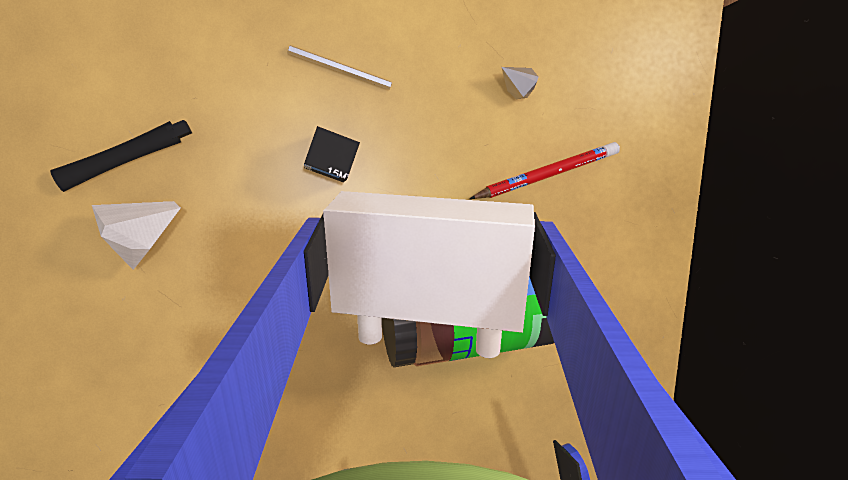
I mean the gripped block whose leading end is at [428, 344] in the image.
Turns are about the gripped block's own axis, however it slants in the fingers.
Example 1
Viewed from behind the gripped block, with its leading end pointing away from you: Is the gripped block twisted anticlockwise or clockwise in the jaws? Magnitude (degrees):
clockwise, 9°
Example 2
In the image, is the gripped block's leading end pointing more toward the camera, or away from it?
away
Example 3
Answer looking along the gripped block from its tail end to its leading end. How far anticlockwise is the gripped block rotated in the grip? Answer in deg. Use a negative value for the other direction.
-9
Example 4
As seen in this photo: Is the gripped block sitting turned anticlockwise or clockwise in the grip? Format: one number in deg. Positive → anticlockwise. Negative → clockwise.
-9
